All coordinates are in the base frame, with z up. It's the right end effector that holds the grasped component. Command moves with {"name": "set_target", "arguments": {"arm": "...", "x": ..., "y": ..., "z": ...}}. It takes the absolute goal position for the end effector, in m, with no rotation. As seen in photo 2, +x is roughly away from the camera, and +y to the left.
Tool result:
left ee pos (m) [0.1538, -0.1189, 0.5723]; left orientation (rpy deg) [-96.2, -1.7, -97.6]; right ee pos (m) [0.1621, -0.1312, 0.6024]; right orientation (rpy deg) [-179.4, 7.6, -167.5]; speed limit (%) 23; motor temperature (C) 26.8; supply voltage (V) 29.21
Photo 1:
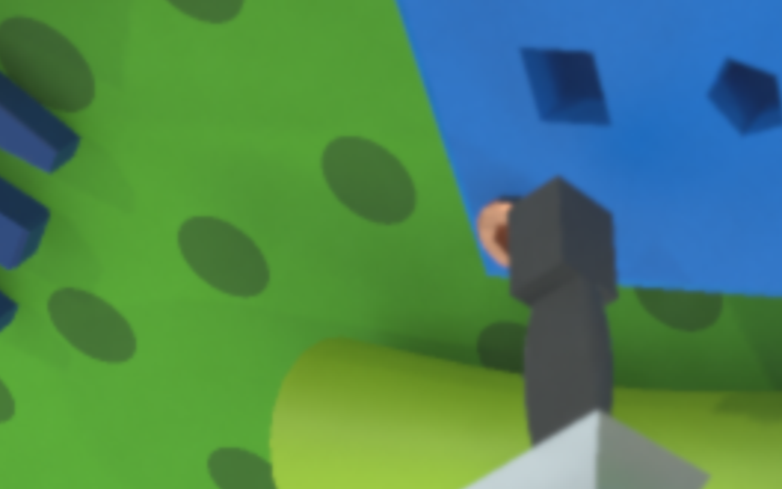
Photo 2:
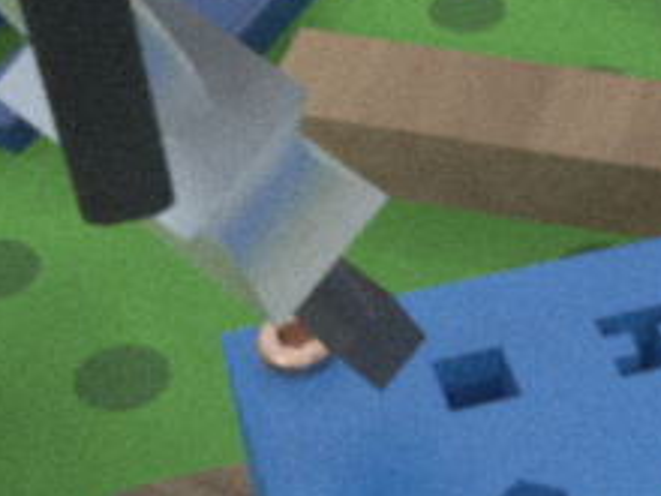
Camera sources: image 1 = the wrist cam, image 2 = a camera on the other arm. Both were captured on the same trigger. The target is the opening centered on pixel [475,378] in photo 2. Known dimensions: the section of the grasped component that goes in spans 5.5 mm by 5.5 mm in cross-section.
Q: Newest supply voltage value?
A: 29.21 V
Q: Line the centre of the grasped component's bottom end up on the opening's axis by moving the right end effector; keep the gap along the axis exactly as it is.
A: {"name": "set_target", "arguments": {"arm": "right", "x": 0.1636, "y": -0.1383, "z": 0.6024}}
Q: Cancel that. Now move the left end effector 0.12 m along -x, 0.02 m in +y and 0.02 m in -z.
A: {"name": "set_target", "arguments": {"arm": "left", "x": 0.0338, "y": -0.0989, "z": 0.5523}}
